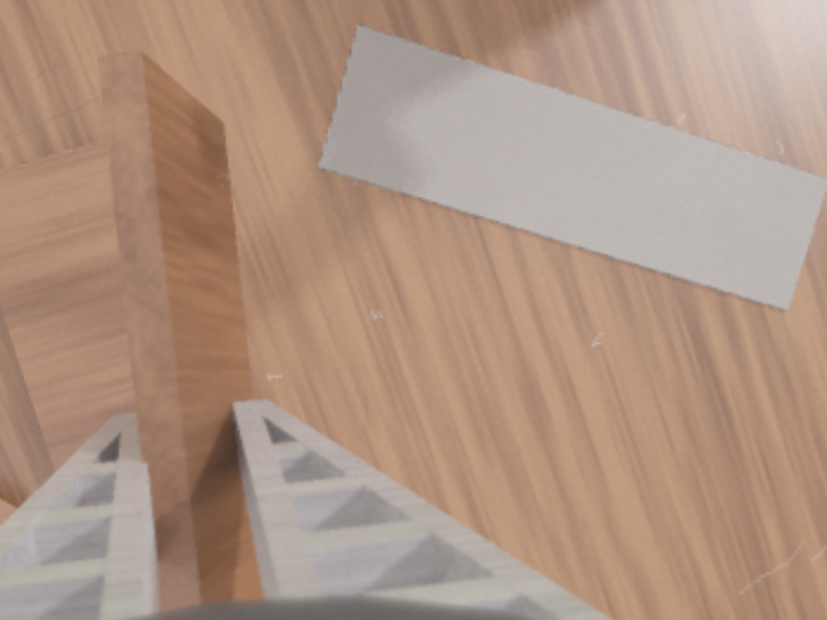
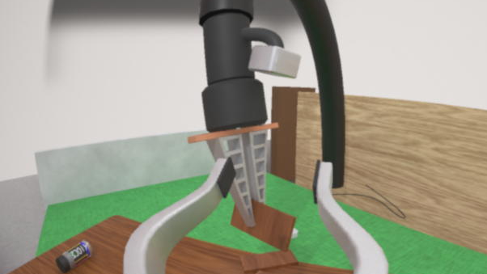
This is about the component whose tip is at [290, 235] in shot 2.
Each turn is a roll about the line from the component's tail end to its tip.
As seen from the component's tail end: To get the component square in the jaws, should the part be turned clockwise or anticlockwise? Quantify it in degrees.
clockwise, 17°
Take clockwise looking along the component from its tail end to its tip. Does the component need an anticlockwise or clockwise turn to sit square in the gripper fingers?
clockwise
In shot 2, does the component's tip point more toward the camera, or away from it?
toward
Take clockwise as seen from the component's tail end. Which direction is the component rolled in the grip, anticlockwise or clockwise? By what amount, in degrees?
anticlockwise, 17°
